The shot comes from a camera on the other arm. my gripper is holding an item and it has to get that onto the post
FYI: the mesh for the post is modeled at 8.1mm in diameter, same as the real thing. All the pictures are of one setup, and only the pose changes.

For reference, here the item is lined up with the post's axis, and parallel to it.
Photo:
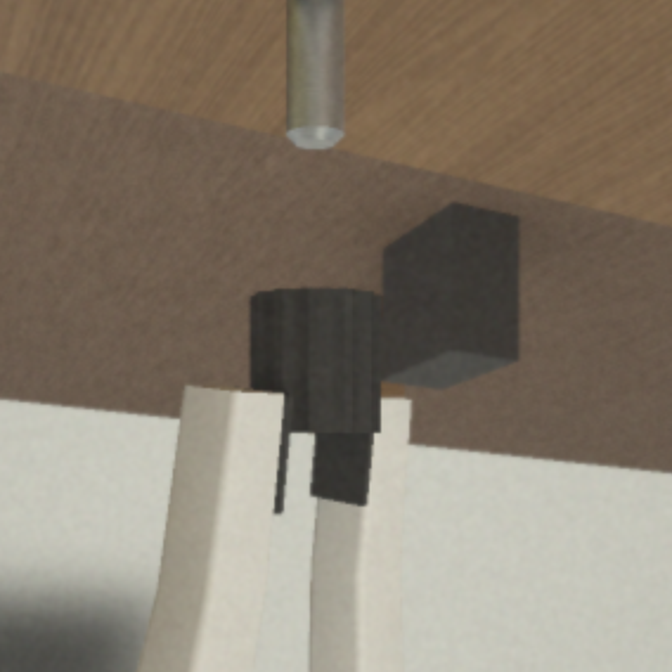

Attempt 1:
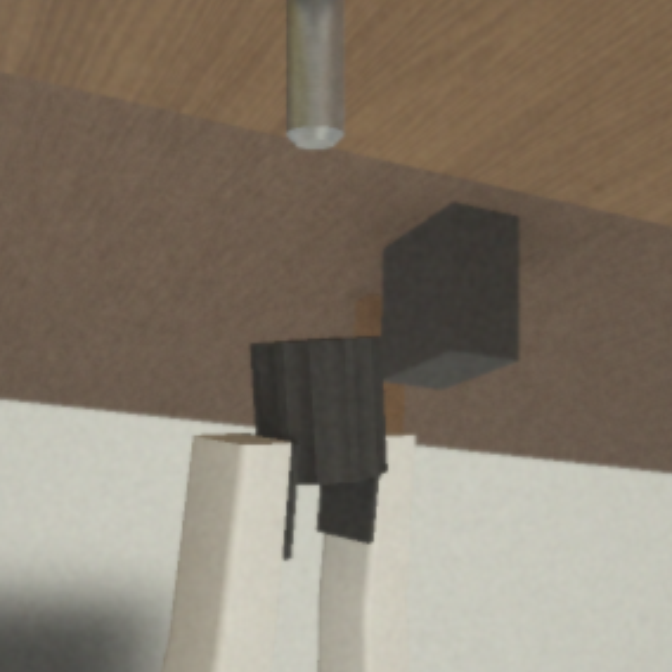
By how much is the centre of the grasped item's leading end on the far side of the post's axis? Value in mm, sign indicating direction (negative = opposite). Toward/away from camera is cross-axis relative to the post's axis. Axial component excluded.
0.0
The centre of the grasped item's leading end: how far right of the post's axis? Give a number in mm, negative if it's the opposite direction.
0.0
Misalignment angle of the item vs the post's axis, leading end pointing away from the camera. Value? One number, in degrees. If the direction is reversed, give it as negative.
-6
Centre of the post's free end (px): [315, 144]
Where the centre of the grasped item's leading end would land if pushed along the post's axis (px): [315, 144]

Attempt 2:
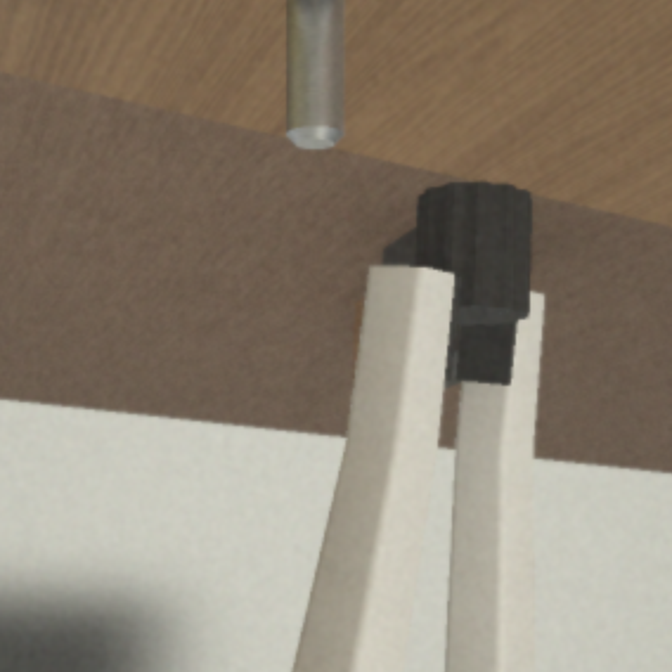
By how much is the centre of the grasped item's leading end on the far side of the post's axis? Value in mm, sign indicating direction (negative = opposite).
24.7
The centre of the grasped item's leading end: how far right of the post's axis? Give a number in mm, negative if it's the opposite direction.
23.7
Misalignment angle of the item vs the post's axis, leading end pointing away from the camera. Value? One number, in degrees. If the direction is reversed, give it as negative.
4
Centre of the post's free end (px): [315, 144]
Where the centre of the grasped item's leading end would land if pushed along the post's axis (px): [474, 182]

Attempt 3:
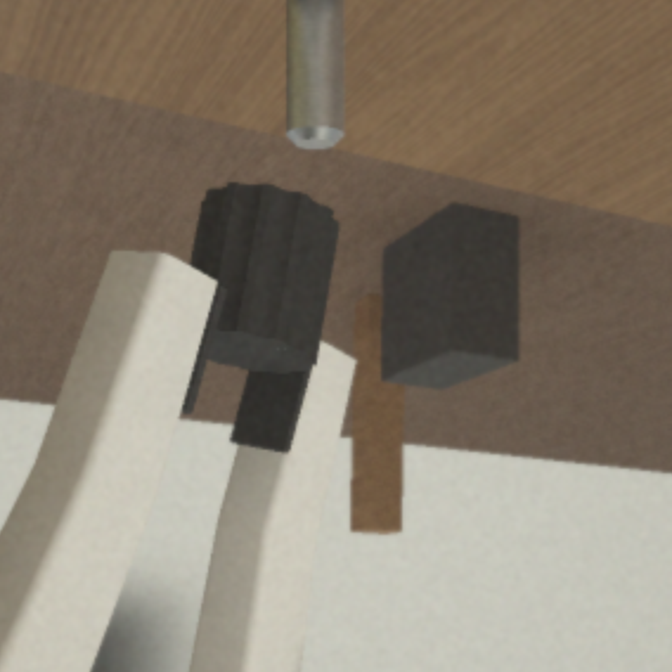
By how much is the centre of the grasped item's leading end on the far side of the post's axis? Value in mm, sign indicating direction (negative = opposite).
-8.5
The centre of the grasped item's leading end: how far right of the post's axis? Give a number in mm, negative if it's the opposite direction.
-6.0
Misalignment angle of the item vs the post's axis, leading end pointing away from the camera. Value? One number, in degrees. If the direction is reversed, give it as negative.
11
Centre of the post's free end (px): [315, 144]
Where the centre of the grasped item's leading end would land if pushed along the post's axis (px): [270, 126]

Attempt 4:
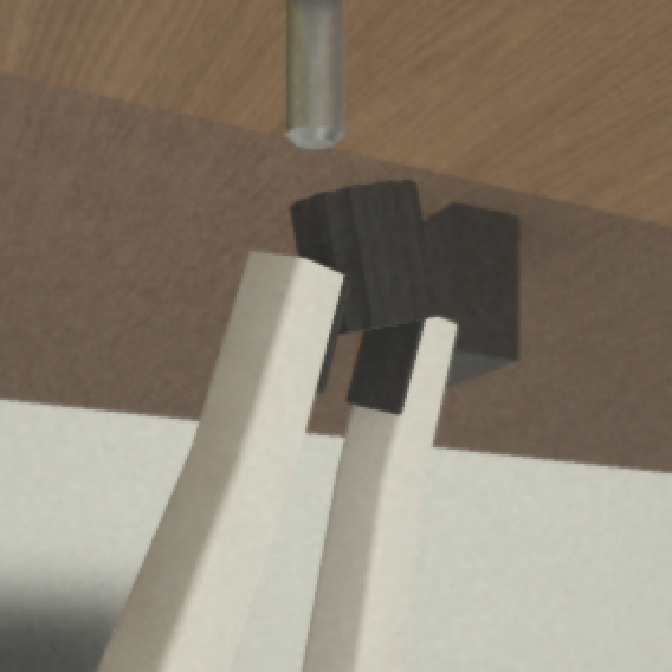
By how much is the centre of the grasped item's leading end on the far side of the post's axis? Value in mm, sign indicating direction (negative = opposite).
3.3
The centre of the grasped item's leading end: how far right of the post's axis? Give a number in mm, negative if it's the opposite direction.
5.3
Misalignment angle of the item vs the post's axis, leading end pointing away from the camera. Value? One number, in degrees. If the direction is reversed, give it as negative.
-4
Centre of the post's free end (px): [315, 144]
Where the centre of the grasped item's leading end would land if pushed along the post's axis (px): [352, 150]

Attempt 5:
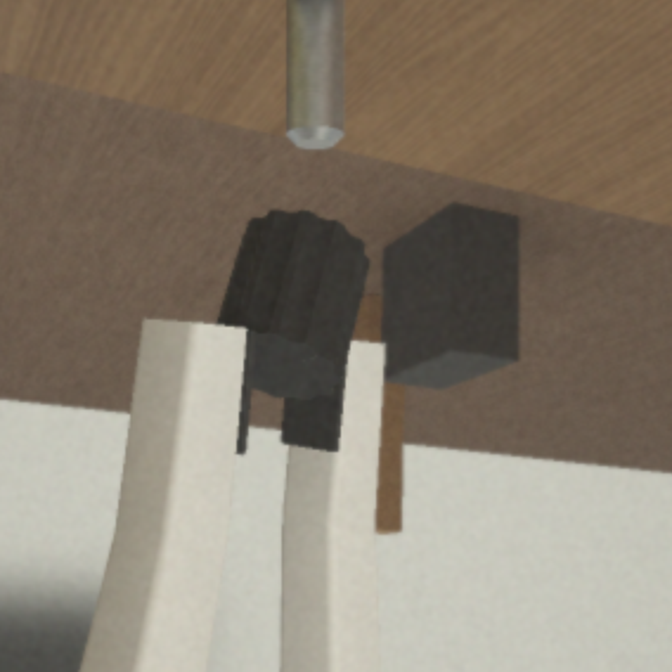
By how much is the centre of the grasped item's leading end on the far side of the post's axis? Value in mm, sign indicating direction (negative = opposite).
1.2
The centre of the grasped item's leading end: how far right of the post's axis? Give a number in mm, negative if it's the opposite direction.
-1.2
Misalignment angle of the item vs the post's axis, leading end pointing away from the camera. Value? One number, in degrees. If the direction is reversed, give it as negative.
24
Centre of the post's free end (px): [315, 144]
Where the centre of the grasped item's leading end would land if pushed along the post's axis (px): [306, 146]

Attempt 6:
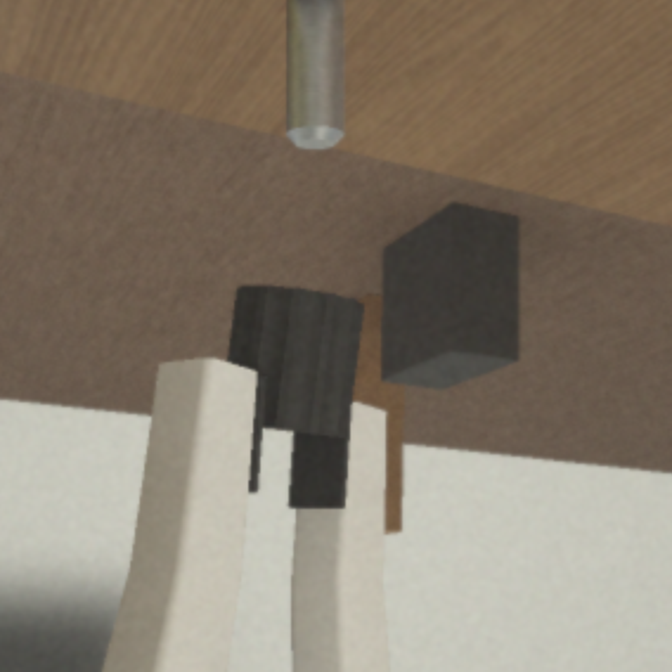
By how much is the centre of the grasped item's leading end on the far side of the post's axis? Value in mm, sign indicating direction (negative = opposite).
2.5
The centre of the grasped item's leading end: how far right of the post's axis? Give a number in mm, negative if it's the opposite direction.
-2.1
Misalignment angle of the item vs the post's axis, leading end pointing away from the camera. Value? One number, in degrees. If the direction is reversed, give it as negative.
0
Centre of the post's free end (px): [315, 144]
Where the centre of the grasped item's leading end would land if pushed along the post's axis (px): [300, 148]

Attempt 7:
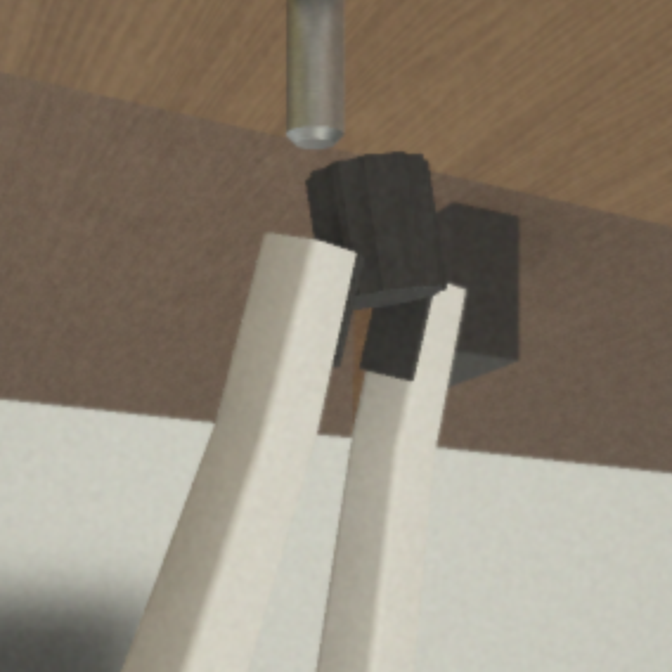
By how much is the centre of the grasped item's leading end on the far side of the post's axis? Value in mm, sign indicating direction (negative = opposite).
9.2
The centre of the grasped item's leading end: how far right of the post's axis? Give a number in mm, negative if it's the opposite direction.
7.3
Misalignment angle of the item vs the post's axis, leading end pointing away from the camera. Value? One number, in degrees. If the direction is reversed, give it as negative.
1
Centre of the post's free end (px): [315, 144]
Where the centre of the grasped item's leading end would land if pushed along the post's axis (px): [366, 160]
